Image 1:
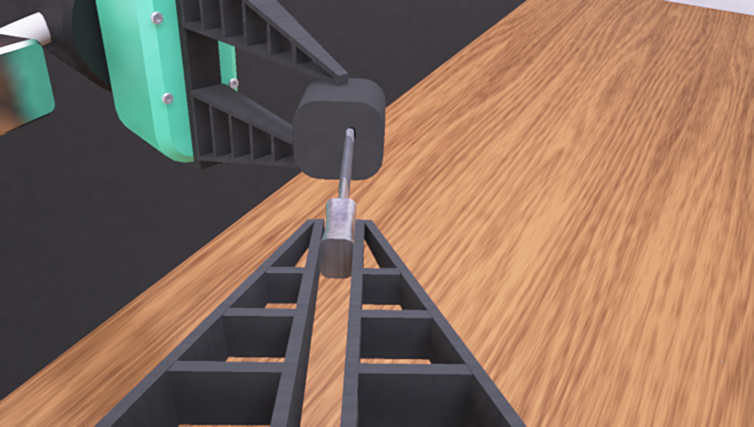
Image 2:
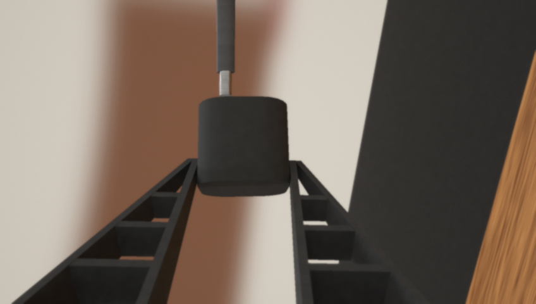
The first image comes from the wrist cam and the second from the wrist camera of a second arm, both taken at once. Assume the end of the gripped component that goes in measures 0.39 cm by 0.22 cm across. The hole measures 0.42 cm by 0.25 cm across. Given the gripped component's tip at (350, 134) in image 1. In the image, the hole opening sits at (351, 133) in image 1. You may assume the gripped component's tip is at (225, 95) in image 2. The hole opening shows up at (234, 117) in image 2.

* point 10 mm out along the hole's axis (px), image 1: (349, 145)
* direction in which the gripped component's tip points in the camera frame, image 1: [0.00, -0.49, 0.87]
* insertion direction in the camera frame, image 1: [0.04, -0.49, 0.87]
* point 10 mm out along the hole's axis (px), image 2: (234, 89)
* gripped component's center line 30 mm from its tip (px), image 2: (225, 17)
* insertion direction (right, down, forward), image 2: [0.02, 0.97, -0.25]
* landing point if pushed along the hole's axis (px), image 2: (225, 118)
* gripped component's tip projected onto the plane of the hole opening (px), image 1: (351, 124)

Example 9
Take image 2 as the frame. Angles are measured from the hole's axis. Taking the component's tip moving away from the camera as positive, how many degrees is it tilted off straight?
-2°

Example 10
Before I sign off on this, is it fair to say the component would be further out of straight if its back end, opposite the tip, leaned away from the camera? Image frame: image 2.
Yes

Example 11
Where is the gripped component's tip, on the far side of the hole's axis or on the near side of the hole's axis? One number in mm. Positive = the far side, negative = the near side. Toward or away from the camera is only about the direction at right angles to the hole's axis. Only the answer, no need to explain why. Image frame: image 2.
+0.3

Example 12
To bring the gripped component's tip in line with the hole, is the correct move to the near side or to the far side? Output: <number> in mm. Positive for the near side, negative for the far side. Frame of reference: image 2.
+0.3
